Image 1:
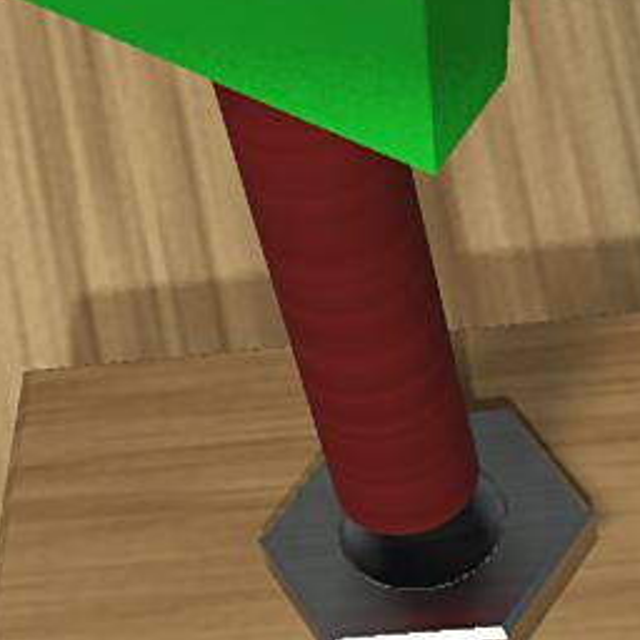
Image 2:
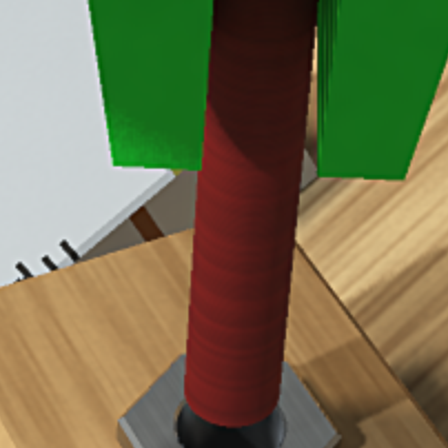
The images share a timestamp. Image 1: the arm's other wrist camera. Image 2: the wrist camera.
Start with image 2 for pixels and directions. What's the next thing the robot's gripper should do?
It's lined up and straight, so slide it straight in.
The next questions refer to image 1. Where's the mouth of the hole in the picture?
[422, 521]
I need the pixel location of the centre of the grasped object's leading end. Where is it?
[406, 477]
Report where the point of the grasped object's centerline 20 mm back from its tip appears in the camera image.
[328, 179]
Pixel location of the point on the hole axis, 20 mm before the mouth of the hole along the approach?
[346, 236]
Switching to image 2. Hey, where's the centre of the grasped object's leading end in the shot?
[231, 390]
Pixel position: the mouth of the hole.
[230, 424]
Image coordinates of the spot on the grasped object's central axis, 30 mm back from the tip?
[257, 76]
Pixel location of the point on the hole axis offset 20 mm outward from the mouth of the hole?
[246, 226]
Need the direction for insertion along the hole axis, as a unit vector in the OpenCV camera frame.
[-0.07, 0.80, 0.60]
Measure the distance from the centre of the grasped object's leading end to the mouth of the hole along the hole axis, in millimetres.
3 mm
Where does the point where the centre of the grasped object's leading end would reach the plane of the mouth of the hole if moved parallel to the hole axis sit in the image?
[229, 422]
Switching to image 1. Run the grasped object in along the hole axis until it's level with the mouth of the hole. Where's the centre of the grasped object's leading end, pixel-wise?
[418, 521]
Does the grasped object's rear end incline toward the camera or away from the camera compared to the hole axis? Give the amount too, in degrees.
0 degrees
